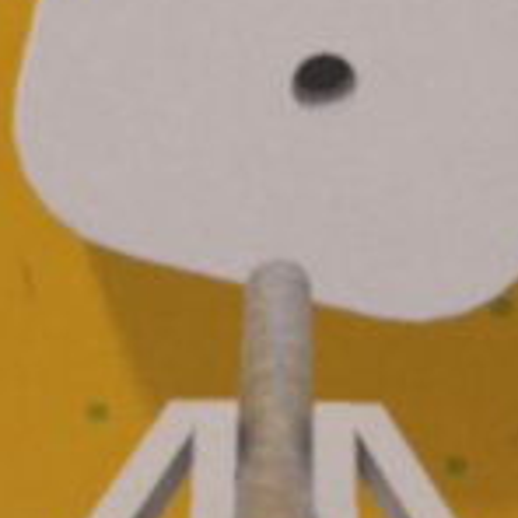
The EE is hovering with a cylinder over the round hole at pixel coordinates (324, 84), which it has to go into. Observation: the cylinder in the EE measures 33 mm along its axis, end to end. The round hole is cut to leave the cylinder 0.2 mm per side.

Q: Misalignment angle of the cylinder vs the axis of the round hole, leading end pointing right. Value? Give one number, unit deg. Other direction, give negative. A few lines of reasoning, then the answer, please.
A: Leading end at (278,283)
20 mm back along its center line: (275,442)
If it were straight, that would be at (292,428)
The difference has a component of 19.9 px left
At about 16.47 px/mm, that's 19.9 / 16.47 = 1.2 mm
Its back end leans asin(1.2 / 20) = 3° that way, so its leading end points right
Answer: 3

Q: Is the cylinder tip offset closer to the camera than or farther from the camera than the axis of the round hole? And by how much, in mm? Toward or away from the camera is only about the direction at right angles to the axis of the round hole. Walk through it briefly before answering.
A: Leading end at (278,283), round hole at (324,84)
Gap along the axis ≈ 16.4 mm
Pushed straight in, it lands at (268,190)
Its miss has a component of 97.0 px farther from the camera
Scale that way ≈ 12.11 px/mm
Offset = 97.0 / 12.11 = 8.0 mm
Answer: 8.0 mm farther

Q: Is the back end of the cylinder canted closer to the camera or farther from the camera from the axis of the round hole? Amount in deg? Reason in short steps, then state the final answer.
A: If it were straight, the cylinder would be seen about 26° from end-on
It's seen about 29° from end-on
Its back end leans 29 - 26 = 3° farther from the camera, so its leading end points closer to the camera
Answer: 3° farther

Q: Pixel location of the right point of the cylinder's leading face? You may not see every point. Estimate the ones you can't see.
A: (301,280)

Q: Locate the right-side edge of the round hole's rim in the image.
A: (357,79)

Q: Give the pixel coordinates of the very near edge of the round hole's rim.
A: (320,53)

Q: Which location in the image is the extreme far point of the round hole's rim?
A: (328,115)

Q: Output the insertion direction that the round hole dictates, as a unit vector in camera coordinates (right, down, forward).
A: [-0.06, -0.47, 0.88]

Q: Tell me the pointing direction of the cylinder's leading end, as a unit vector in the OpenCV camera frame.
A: [0.00, -0.51, 0.86]
